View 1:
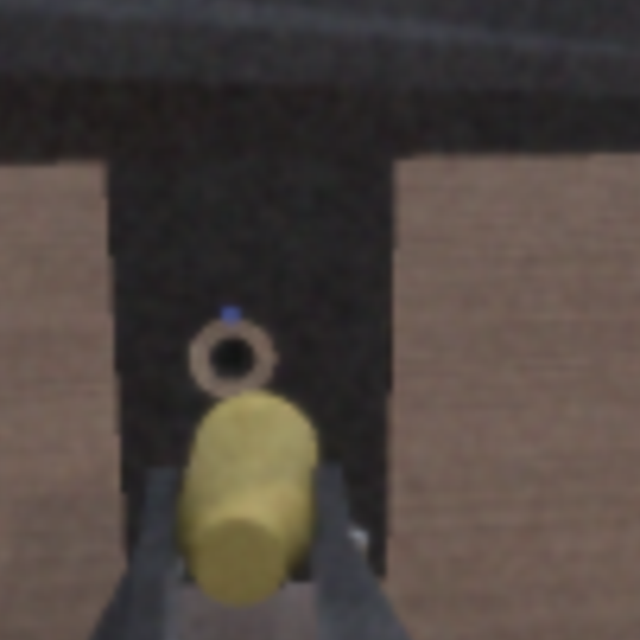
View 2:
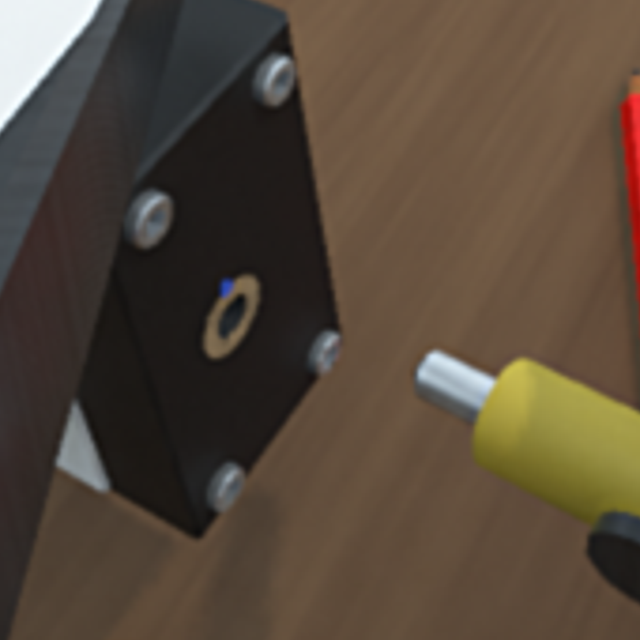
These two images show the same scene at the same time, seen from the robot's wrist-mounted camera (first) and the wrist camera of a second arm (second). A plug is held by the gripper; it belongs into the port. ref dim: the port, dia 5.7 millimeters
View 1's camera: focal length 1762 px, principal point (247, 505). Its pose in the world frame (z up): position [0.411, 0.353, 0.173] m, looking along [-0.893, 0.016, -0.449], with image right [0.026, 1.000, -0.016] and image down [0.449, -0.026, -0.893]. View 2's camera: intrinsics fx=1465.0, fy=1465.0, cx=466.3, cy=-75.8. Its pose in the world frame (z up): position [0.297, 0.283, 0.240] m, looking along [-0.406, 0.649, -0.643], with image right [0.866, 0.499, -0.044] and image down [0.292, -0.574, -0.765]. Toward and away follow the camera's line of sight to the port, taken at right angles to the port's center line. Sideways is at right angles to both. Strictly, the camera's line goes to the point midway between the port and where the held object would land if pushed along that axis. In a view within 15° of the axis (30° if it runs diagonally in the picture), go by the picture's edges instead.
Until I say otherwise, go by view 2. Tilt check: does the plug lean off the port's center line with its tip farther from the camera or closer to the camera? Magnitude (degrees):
Farther, 8°
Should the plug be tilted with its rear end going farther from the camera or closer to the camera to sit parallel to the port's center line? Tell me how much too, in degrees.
Farther, 8°
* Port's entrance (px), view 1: (231, 359)
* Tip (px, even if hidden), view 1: (260, 419)
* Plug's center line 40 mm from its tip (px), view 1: (238, 560)
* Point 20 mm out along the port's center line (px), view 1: (235, 428)
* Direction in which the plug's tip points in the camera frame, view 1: [0.05, -0.34, 0.94]
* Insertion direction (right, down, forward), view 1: [-0.03, -0.45, 0.89]
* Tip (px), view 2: (423, 371)
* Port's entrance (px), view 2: (232, 316)
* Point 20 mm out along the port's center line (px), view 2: (373, 387)
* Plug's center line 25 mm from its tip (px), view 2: (617, 470)
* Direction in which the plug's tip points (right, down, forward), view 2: [-0.81, -0.24, 0.53]
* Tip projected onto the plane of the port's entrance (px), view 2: (241, 282)
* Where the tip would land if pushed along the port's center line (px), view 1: (253, 331)
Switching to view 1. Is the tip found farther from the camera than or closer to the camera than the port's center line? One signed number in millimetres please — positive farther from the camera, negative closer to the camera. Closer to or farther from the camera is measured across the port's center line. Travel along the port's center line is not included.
-3.3
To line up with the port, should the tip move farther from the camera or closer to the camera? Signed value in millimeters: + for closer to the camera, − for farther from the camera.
-3.3
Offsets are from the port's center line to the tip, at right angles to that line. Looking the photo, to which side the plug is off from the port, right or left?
Right
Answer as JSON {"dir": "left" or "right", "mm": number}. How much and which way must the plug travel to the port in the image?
{"dir": "left", "mm": 2.8}
